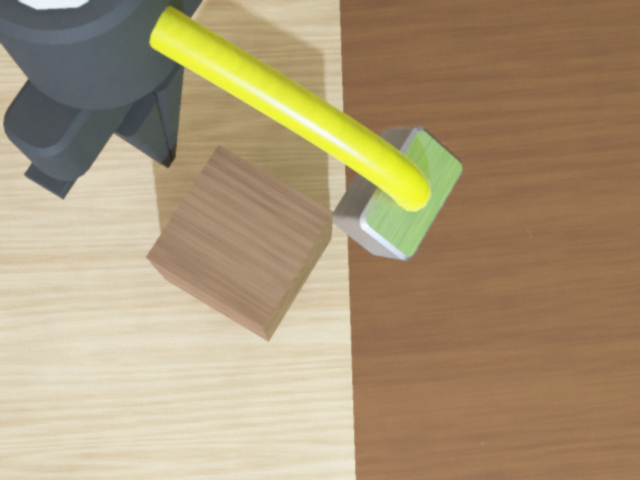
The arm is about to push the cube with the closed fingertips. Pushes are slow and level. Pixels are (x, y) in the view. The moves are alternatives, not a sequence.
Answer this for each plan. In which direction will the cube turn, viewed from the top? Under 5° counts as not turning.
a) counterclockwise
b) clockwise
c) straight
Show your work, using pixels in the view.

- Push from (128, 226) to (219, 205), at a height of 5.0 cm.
Center of mass: (244, 247)
Looking along the push, its line passes 1.9 cm left of the center of mass.
Pushing on the left turns it clockwise.
Answer: b

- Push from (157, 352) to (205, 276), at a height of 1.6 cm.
Center of mass: (244, 247)
Looking along the push, its line passes 1.2 cm left of the center of mass.
Pushing on the left turns it clockwise.
Answer: b

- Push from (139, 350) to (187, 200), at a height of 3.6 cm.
Center of mass: (244, 247)
Looking along the push, its line passes 3.3 cm left of the center of mass.
Pushing on the left turns it clockwise.
Answer: b

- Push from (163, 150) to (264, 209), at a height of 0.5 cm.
Center of mass: (244, 247)
Looking along the push, its line passes 2.6 cm left of the center of mass.
Pushing on the left turns it clockwise.
Answer: b

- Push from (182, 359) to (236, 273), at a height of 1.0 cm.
Center of mass: (244, 247)
The line of the push goes through the center of mass.
That leaves almost no lever to turn it.
Answer: c

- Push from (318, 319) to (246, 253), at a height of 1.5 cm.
Center of mass: (244, 247)
The line of the push goes through the center of mass.
That leaves almost no lever to turn it.
Answer: c
